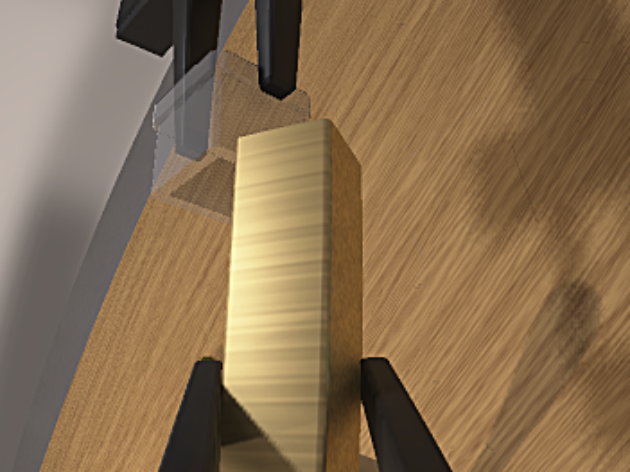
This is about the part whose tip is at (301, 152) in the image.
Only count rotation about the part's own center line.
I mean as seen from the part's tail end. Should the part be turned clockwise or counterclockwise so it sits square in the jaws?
Clockwise

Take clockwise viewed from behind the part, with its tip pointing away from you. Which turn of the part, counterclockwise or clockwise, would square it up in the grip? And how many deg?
27° clockwise
